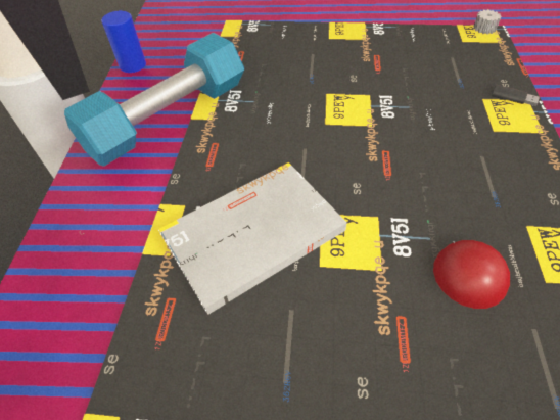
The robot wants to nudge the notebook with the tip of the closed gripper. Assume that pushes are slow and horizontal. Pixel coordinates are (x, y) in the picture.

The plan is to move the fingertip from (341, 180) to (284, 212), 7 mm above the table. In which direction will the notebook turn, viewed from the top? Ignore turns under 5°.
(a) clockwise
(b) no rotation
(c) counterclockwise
b

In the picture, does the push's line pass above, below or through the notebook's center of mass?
Through it

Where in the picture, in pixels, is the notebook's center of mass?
(253, 229)

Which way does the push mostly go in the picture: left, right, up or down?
left
